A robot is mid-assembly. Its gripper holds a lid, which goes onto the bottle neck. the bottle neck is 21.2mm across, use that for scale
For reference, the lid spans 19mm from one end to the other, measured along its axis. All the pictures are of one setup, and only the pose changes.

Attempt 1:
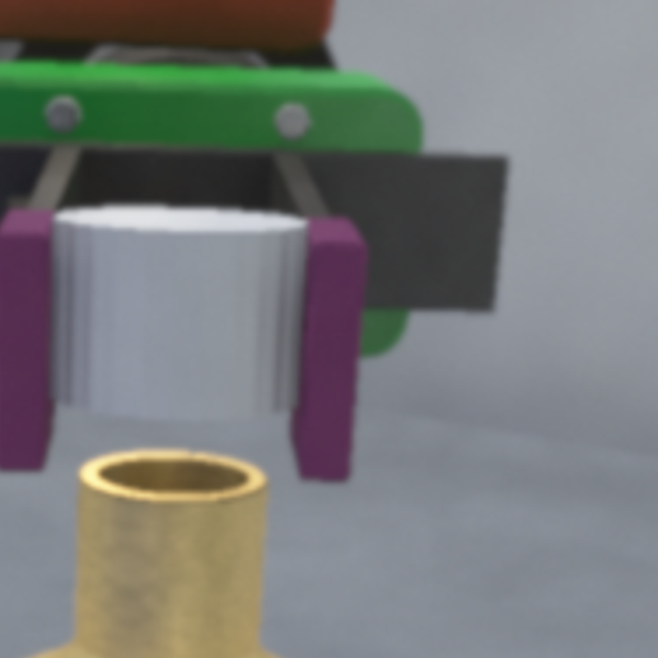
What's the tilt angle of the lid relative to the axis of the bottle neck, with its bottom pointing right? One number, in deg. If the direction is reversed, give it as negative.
0
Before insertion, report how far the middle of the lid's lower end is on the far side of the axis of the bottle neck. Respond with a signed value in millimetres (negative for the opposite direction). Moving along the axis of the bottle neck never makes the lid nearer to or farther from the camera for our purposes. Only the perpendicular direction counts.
-6.4
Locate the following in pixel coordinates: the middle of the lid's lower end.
[173, 398]

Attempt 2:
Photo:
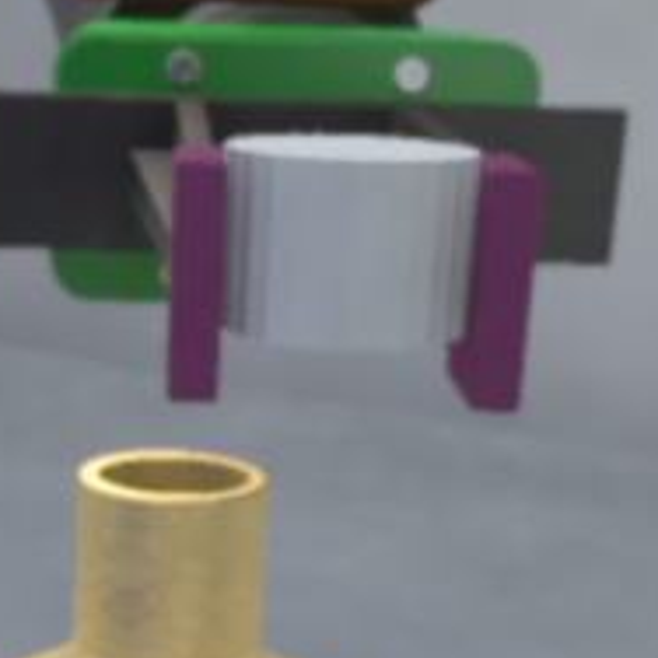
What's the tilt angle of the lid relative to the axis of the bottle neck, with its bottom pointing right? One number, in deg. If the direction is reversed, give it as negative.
0
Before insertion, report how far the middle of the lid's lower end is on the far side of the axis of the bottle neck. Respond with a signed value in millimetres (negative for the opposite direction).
-0.1
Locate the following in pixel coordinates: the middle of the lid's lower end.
[339, 326]

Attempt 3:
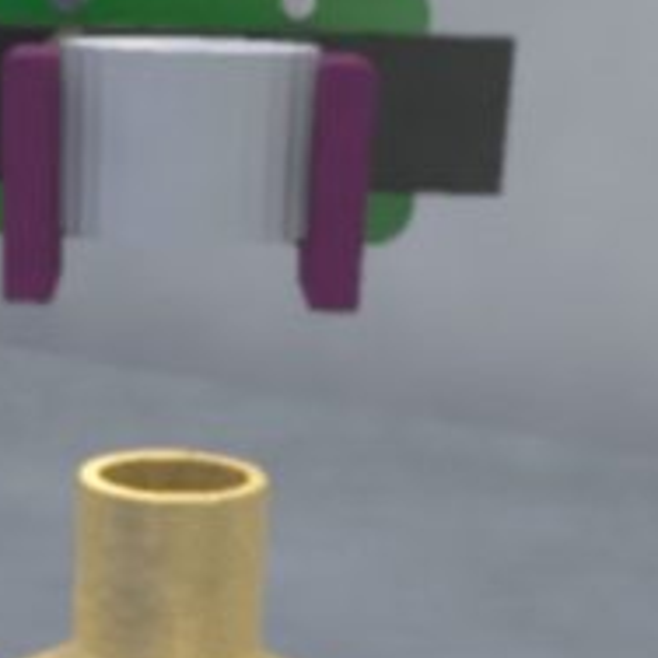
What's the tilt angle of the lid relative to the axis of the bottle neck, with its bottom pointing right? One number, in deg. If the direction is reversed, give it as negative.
0
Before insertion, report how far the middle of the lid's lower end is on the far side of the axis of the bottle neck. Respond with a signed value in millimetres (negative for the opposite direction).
0.0
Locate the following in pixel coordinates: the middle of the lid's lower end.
[182, 229]
